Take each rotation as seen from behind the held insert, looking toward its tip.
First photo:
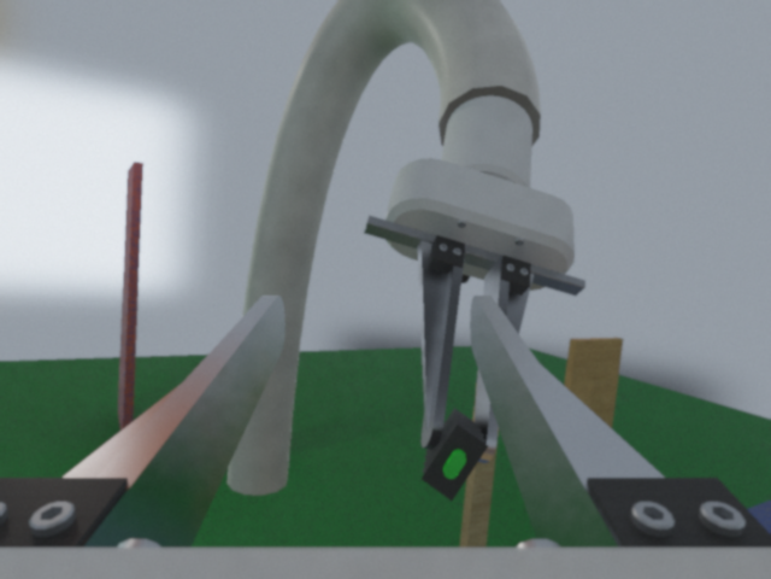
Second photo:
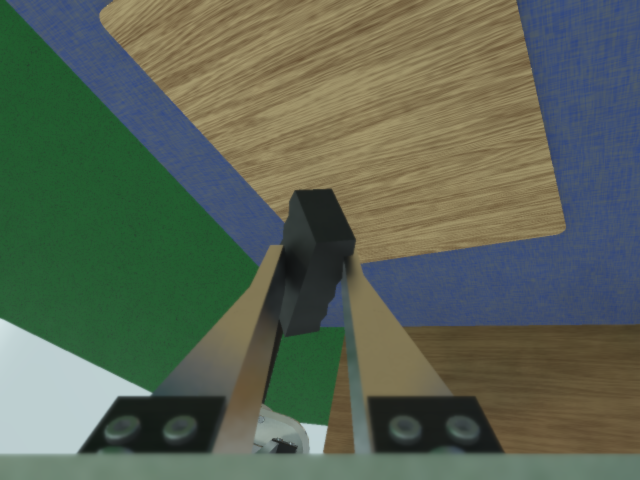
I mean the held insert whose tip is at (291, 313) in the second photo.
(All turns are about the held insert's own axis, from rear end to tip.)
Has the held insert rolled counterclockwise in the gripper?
yes

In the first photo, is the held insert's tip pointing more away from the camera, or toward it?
toward

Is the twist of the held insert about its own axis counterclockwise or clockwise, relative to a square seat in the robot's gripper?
counterclockwise
